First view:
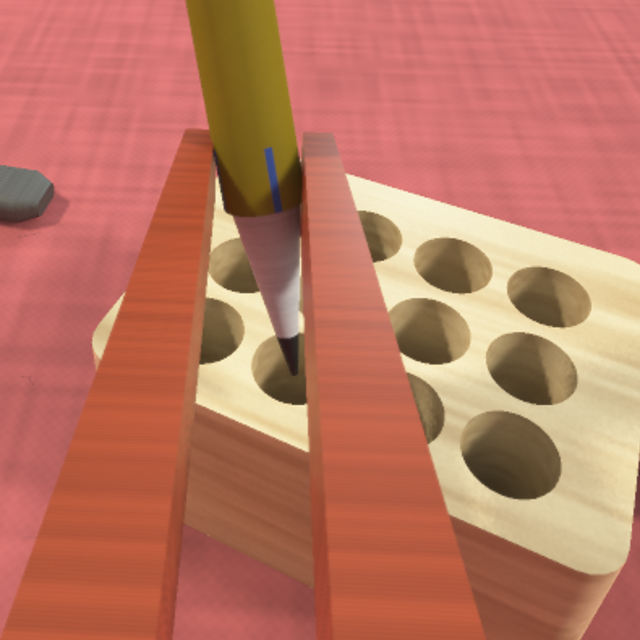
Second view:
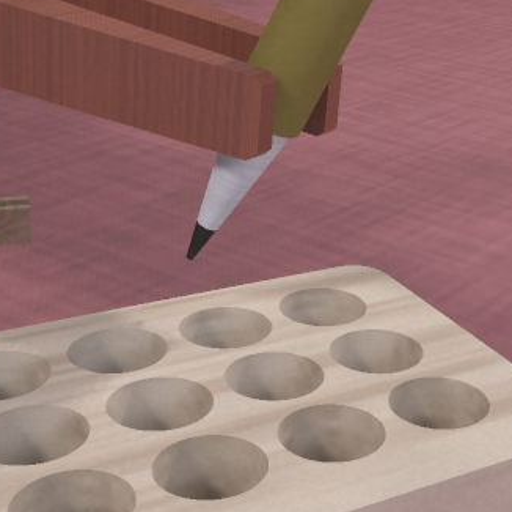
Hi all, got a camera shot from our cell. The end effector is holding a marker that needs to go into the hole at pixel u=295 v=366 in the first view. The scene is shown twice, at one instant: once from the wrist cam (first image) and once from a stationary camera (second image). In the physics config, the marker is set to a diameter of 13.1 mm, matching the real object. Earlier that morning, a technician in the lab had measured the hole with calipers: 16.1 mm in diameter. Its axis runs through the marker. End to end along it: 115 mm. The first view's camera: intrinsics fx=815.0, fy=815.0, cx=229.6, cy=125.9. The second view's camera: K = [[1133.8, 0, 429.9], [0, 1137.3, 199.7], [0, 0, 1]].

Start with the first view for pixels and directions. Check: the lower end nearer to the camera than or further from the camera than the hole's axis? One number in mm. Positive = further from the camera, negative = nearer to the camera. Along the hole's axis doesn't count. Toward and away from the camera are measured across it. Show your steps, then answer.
The first view: lower end at (294, 373), hole at (295, 366)
The second view: lower end at (189, 257), hole at (225, 327)
Let g be the gap along the axis, d the offset away from the first view's camera, and s the offset to the right in the first view
s ≈ -0.1 mm
In the first view it looks -1.1 mm out along the axis: 0.61 g + 0.79 d = -1.1
In the second view it looks 12.2 mm out along the axis: 0.89 g - 0.33 d - 0.31 s = 12.2
Solving: g = 10.2 mm, d = -9.3 mm
So: -9.3
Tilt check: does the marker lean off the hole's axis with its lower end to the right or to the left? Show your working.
Lower end at (294, 373)
50 mm back along its center line: (243, 79)
If it were straight, that would be at (312, 130)
The difference has a component of 78.9 px to the left
At about 7.09 px/mm, that's 78.9 / 7.09 = 11.1 mm
Its upper end leans asin(11.1 / 50) = 13° that way, so its lower end points to the right
So: Right
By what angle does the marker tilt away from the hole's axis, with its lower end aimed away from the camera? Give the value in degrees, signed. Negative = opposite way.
-22
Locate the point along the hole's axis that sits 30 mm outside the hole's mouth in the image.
(304, 248)
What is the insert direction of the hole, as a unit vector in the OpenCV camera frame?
[0.00, 0.81, 0.59]
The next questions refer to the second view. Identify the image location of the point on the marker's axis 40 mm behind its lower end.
(291, 65)
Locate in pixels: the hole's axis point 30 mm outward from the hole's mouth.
(226, 163)
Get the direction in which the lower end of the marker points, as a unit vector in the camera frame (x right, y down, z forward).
[-0.49, 0.80, 0.34]
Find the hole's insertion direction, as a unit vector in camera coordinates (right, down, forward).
[-0.07, 0.94, 0.34]
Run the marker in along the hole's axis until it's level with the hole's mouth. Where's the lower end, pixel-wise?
(190, 310)
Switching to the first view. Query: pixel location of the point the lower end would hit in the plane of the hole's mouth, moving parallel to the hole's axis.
(291, 410)
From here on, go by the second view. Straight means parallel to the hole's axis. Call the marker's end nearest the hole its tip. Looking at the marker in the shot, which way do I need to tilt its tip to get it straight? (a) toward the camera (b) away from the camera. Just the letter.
a
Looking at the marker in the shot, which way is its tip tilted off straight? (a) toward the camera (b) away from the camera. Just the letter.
b
